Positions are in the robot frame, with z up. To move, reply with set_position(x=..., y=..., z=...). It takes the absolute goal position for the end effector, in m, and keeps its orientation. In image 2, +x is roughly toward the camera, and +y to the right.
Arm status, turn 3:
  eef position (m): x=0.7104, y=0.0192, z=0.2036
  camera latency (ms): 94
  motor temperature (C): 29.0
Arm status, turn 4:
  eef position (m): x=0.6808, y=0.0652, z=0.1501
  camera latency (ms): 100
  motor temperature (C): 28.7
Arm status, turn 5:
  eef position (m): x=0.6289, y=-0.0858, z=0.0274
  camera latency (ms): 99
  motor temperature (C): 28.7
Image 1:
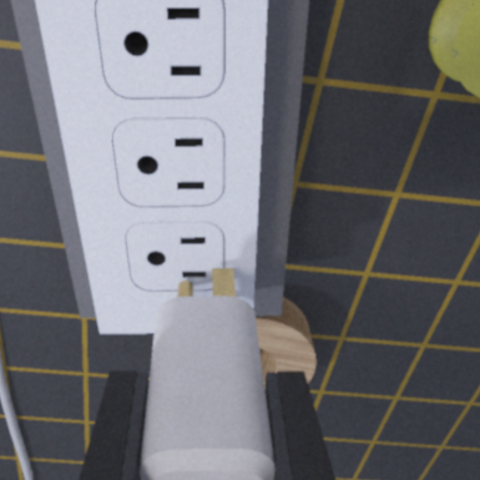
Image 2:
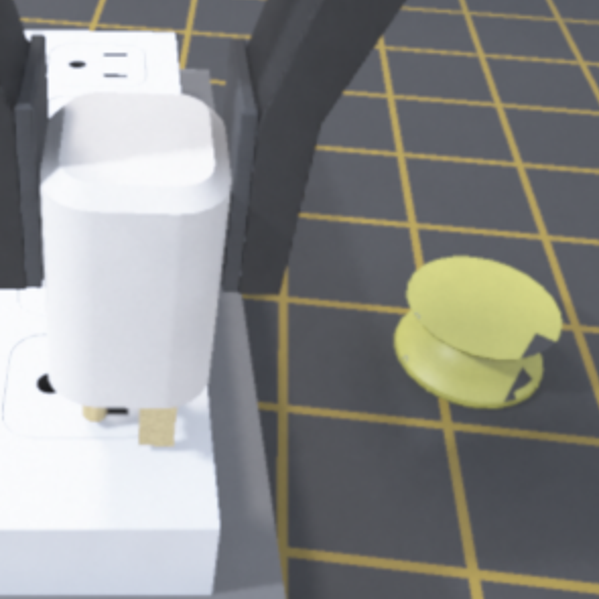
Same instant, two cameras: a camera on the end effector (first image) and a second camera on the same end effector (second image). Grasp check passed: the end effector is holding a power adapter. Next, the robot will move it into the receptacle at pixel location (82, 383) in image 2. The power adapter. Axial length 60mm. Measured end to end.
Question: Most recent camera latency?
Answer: 99 ms
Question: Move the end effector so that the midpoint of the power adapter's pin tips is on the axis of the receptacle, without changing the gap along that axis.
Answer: set_position(x=0.6206, y=-0.0949, z=0.0274)
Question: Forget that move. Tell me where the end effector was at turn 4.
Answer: x=0.6808, y=0.0652, z=0.1501
